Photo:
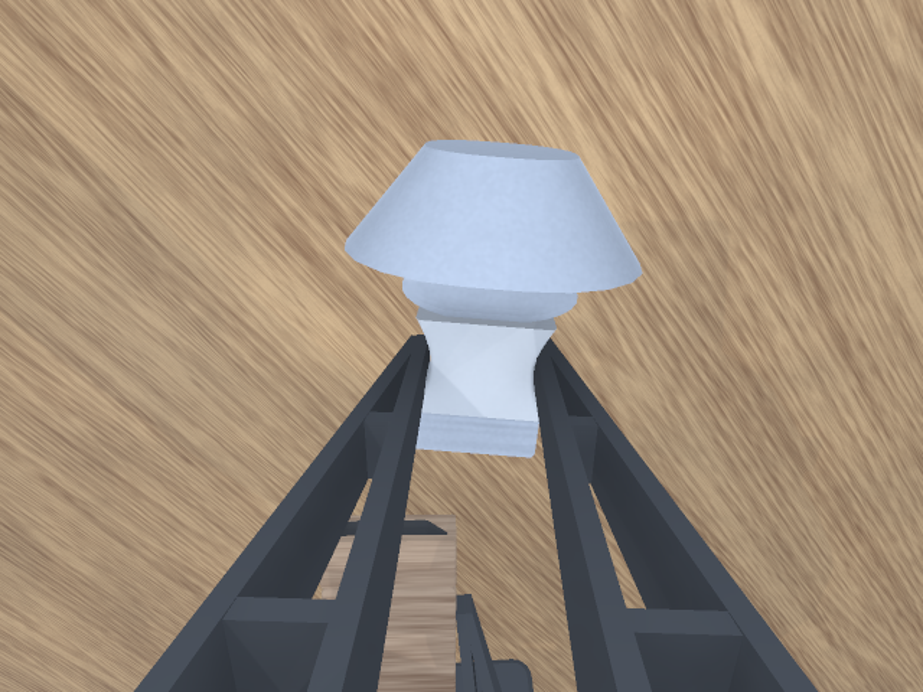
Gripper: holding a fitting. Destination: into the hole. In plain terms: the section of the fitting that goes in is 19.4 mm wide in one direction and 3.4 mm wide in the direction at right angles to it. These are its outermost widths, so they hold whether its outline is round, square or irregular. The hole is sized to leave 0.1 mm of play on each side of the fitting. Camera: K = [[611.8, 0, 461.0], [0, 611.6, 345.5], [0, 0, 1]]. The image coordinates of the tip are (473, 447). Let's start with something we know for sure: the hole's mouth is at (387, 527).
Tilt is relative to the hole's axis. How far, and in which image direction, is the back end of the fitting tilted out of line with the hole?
4° to the right
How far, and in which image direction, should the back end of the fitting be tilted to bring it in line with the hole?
4° to the left
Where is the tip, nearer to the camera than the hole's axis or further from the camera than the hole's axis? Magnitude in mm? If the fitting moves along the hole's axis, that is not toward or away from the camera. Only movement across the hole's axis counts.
4 mm further
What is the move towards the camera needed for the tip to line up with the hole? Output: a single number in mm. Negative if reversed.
4
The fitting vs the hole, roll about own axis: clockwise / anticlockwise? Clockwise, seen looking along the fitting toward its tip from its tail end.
clockwise
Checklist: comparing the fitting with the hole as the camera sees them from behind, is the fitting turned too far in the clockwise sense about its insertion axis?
Yes
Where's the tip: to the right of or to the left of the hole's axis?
right
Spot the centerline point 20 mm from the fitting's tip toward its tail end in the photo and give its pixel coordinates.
(484, 333)
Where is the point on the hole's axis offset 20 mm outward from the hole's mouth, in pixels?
(382, 421)
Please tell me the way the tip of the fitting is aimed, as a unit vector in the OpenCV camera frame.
[-0.07, 0.91, 0.40]
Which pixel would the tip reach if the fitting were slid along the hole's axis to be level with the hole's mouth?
(472, 510)
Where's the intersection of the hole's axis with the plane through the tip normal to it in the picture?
(384, 462)
